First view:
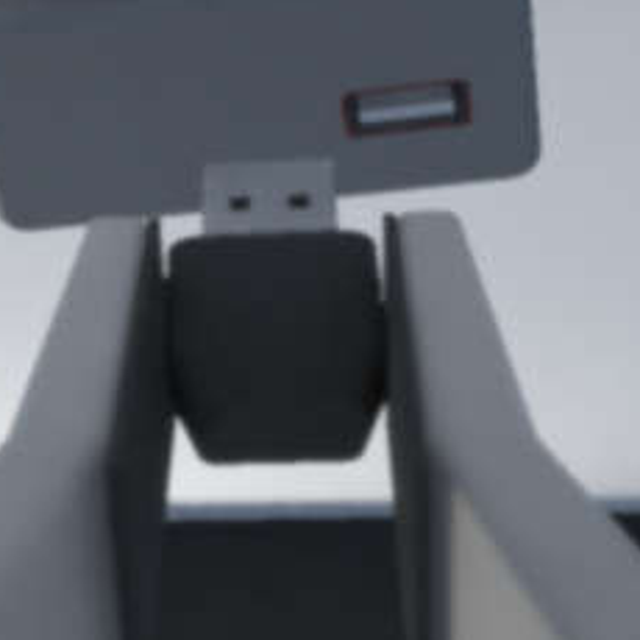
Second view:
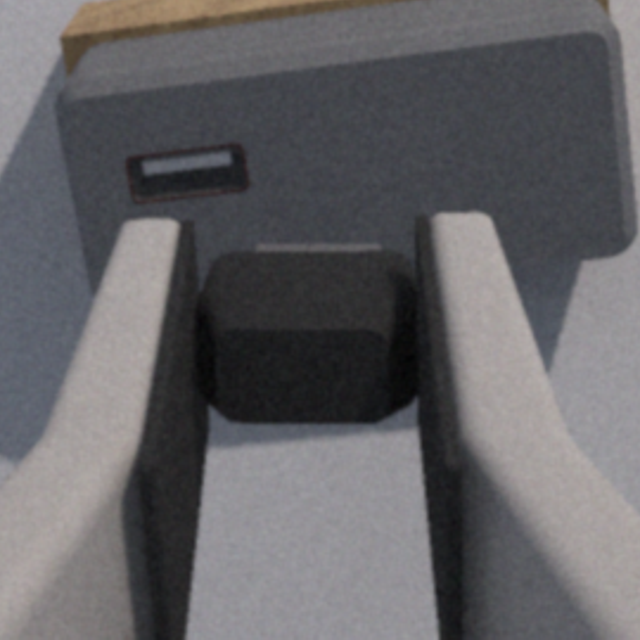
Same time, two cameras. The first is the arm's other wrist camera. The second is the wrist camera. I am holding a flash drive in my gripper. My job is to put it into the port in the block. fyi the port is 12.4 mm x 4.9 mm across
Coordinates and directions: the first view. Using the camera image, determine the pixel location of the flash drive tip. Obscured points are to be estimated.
[268, 177]
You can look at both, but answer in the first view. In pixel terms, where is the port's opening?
[406, 108]
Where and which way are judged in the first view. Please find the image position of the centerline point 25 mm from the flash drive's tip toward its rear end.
[277, 390]
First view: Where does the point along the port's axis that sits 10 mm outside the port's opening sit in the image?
[414, 163]
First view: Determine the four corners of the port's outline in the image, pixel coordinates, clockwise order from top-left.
[343, 96], [465, 81], [469, 121], [349, 135]
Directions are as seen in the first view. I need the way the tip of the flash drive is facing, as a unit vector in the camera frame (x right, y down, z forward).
[0.04, -0.61, 0.79]
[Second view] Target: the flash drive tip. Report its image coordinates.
[317, 266]
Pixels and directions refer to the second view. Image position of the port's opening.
[187, 173]
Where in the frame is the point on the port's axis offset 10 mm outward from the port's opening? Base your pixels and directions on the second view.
[177, 208]
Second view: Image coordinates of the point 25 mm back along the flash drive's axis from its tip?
[304, 357]
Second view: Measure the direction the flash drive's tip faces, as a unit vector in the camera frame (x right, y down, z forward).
[0.14, -0.15, 0.98]
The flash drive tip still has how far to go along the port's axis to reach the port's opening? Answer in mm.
16.7 mm
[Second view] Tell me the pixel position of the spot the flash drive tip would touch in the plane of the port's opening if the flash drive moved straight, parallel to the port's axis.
[319, 201]
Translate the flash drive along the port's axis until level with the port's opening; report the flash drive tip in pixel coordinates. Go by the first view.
[268, 84]
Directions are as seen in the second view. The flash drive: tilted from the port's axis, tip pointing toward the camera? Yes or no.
no
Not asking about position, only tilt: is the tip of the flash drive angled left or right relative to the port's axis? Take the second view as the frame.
right
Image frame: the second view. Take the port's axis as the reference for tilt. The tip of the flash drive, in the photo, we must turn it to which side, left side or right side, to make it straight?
left
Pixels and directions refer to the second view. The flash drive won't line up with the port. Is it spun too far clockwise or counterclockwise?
It's spun 6° too far clockwise.
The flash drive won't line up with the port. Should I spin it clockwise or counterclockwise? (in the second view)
Spin it 6° counterclockwise.
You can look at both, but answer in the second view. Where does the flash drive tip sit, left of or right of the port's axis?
right
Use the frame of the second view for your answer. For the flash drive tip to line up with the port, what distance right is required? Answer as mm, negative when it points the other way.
-14.5
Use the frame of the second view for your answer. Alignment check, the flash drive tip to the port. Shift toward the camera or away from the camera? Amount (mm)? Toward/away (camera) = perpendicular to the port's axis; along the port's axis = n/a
toward, 0.8 mm
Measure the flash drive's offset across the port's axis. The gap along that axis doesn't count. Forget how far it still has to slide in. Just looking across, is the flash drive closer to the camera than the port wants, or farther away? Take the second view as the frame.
farther away
